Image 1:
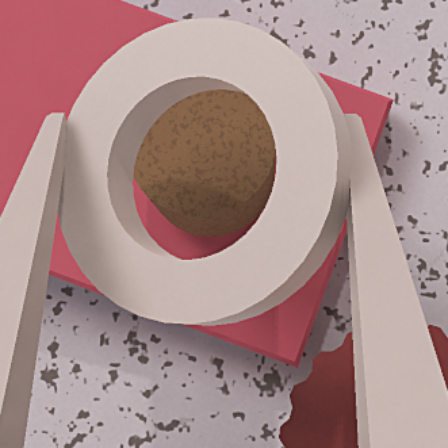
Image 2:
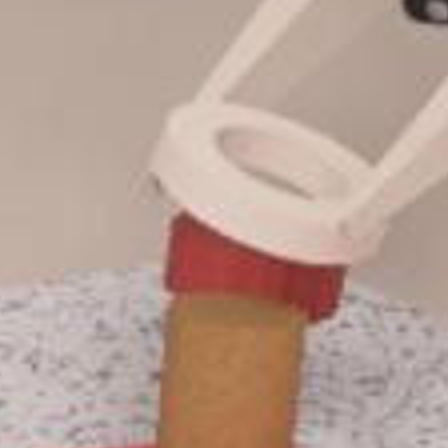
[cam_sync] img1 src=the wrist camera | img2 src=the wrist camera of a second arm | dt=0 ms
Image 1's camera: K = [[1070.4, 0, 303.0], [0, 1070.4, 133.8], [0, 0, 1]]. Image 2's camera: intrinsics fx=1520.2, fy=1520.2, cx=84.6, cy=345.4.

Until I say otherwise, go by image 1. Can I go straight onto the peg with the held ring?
Not yet. Tilt the held ring's tail end 21 degrees right, pivoting on its leading end. Shift the held ring 2.9 mm left and 8.6 mm up in the image. Then push it straight on.
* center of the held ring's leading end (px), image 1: [212, 175]
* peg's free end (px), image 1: [200, 140]
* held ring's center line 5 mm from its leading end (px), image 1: [197, 169]
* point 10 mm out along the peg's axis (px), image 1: [196, 129]
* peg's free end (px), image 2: [237, 309]
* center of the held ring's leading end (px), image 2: [265, 199]
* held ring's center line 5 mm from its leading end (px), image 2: [275, 174]
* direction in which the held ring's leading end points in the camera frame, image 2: [-0.32, 0.80, 0.50]
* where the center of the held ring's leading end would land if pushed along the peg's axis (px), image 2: [254, 300]
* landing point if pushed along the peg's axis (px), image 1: [217, 192]

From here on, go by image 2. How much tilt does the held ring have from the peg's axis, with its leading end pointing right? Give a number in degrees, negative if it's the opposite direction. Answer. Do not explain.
-16

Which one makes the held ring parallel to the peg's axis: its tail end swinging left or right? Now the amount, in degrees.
16 degrees left

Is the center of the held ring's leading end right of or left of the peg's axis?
right

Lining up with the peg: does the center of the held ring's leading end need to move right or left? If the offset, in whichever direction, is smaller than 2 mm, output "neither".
left

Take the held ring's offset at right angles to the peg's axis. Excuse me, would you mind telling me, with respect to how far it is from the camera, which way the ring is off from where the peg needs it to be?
Too far from the camera

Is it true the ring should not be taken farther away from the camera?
Yes

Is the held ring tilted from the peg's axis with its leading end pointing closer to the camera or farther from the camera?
farther
